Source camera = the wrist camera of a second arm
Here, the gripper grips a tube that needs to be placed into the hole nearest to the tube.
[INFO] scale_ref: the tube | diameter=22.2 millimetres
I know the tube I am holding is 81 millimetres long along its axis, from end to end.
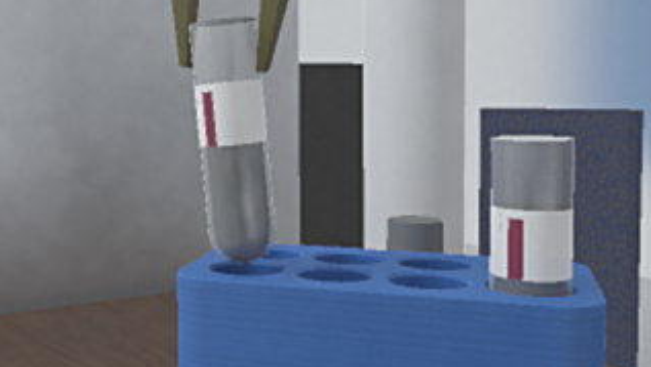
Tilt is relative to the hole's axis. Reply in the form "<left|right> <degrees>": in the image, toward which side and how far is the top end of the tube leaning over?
left 5
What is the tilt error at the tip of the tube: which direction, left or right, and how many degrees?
Right, 5°
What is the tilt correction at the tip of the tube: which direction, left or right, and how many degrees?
Left, 5°
